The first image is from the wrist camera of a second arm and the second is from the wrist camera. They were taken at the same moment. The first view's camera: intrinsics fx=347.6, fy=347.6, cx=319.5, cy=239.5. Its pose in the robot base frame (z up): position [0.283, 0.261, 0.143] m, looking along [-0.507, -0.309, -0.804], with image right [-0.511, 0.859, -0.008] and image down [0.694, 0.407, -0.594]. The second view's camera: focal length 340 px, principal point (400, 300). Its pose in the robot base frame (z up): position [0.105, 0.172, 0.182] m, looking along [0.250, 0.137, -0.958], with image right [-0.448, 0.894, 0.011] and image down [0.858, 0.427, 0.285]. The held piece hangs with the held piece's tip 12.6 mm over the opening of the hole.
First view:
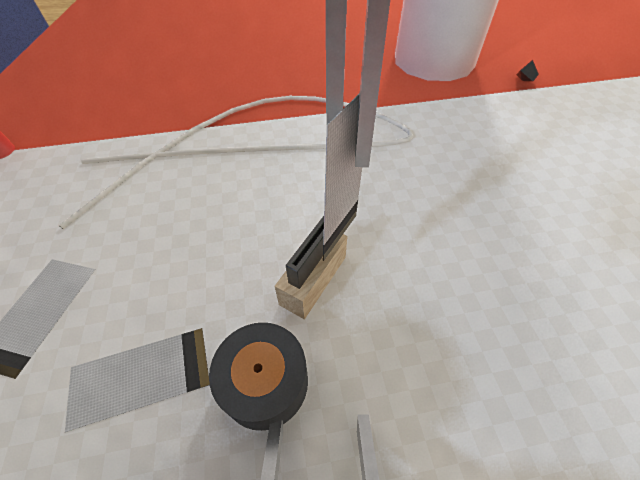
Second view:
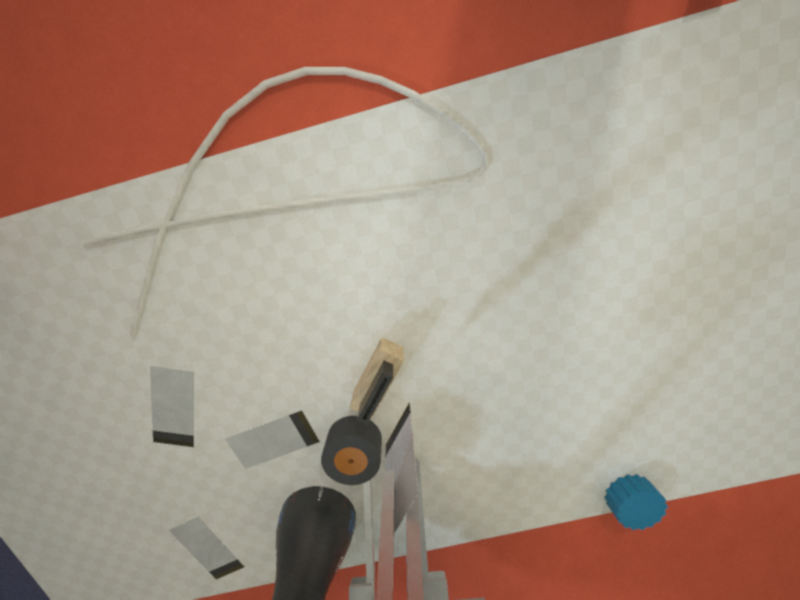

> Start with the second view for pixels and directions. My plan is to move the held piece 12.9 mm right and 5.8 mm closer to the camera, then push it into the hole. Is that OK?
Not yet. That move goes the wrong way. Tilt the held piece's back end 2.7° farther from the camera, pivoting on its tip. Move the held piece 12.9 mm left and 5.8 mm closer to the camera. Then push it straight in.
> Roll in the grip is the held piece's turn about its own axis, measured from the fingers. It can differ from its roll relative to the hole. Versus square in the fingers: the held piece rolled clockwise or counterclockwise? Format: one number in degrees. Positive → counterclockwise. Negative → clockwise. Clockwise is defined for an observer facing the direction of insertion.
-26.5
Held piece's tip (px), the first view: (340, 237)
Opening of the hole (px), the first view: (311, 241)
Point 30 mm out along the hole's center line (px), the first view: (309, 194)
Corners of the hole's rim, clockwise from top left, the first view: (326, 218), (329, 220), (296, 265), (292, 263)
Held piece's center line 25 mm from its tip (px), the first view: (344, 192)
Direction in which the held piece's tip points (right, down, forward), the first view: [-0.01, 0.63, 0.78]
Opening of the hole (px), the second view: (374, 399)
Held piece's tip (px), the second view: (397, 423)
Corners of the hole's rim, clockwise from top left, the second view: (384, 377), (387, 379), (365, 420), (362, 419)
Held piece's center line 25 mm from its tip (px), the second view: (398, 456)
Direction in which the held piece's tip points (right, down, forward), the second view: [-0.02, -0.24, 0.97]
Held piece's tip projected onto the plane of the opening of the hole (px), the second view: (397, 409)
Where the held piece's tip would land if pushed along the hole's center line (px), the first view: (339, 254)
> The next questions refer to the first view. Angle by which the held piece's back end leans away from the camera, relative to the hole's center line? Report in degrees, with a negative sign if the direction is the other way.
2.7
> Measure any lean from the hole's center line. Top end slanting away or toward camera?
away
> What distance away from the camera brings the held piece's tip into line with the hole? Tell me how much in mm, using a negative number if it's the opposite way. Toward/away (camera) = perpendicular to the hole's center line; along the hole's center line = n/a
7.2
